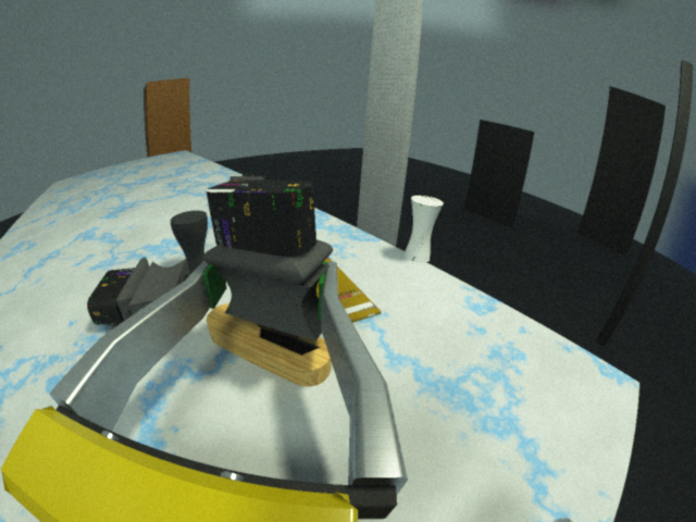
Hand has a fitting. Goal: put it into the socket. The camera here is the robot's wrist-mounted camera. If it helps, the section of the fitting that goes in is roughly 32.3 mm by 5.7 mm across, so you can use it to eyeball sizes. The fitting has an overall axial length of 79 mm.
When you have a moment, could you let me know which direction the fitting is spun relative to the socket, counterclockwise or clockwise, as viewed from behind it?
Counterclockwise
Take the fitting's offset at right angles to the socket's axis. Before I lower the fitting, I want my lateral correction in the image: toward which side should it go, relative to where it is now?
The right.
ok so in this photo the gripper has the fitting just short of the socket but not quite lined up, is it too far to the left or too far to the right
too far to the left
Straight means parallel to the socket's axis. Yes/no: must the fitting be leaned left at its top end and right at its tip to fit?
no
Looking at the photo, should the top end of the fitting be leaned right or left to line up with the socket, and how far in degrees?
Right, 4.3°
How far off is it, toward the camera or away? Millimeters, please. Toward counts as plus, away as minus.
-4 mm
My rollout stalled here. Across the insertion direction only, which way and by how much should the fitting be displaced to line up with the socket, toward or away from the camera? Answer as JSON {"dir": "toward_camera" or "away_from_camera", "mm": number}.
{"dir": "toward_camera", "mm": 4}
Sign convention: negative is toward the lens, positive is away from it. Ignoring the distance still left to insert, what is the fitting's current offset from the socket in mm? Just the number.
4
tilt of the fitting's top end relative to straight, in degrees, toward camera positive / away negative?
-2.8°
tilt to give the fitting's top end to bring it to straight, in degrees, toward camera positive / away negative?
+2.8°
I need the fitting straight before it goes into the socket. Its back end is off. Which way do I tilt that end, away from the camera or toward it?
Toward the camera.
